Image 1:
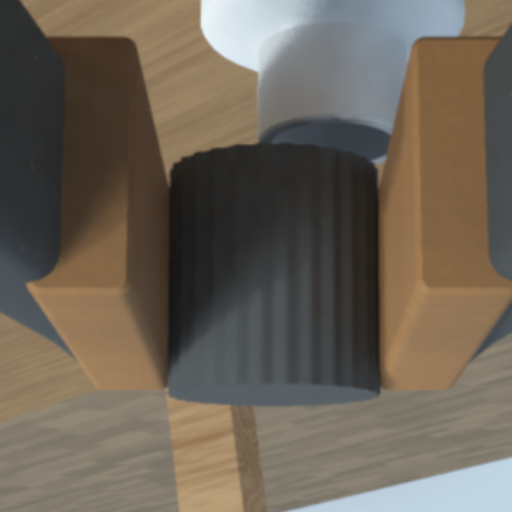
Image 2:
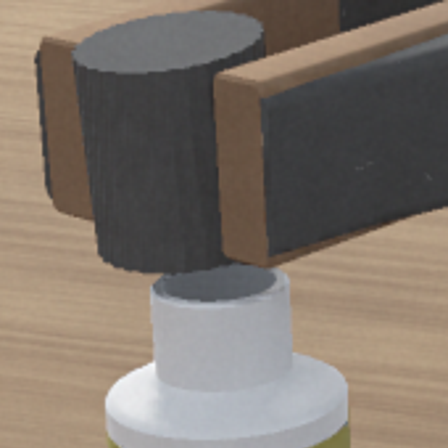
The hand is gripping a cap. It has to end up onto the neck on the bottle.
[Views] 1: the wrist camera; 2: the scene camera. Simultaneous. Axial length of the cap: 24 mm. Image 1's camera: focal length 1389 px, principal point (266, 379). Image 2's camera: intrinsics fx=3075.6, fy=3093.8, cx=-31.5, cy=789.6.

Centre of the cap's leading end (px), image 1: (274, 172)
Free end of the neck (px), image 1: (333, 145)
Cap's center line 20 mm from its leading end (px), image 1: (273, 359)
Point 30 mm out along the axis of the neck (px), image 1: (335, 420)
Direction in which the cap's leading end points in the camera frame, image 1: [0.00, -0.99, 0.12]
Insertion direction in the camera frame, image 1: [0.00, -0.98, 0.19]
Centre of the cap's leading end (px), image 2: (190, 239)
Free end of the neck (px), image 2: (219, 282)
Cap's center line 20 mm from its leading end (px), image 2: (171, 73)
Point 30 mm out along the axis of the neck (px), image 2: (204, 25)
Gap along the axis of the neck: 4 mm
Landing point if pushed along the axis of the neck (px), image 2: (192, 268)
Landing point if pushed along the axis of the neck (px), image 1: (274, 140)
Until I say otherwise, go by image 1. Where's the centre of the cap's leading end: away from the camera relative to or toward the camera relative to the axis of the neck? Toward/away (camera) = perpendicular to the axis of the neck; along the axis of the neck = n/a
Toward
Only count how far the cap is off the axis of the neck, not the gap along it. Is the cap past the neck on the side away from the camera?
No
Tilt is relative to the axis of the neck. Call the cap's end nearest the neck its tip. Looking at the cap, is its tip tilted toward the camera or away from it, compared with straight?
toward
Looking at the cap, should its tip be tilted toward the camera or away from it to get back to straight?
away
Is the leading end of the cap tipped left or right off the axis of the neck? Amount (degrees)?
0°
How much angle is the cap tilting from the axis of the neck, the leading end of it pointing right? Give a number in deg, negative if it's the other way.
0
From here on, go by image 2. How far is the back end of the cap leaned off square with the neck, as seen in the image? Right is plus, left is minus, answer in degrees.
-3°
